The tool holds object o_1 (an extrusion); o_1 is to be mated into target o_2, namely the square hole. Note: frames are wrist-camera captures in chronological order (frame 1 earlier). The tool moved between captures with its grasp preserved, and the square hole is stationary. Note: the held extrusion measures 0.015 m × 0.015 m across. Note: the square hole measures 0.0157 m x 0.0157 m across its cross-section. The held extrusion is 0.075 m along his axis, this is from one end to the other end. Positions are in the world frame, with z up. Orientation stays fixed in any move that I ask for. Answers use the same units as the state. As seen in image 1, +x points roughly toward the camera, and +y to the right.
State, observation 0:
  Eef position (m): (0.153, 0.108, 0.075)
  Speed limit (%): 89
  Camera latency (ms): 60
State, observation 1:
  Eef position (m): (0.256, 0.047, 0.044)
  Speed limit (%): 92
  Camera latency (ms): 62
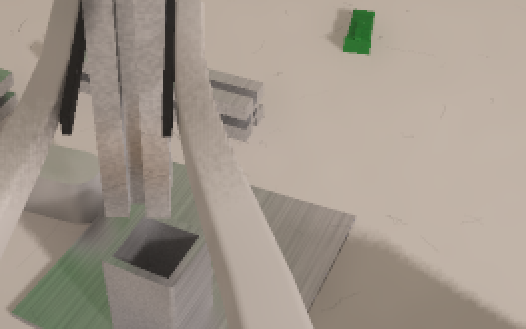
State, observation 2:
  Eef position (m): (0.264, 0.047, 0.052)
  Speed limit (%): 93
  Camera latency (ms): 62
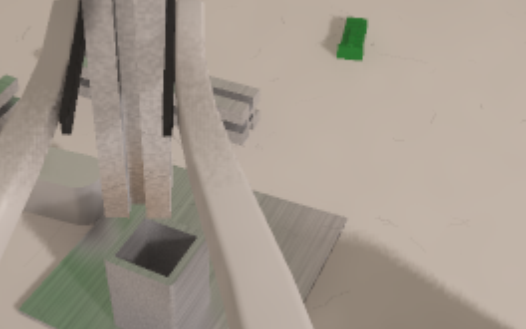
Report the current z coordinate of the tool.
0.052
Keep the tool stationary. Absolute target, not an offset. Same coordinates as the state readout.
(0.264, 0.047, 0.052)
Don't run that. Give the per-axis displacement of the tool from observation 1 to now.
(0.008, 0.000, 0.008)
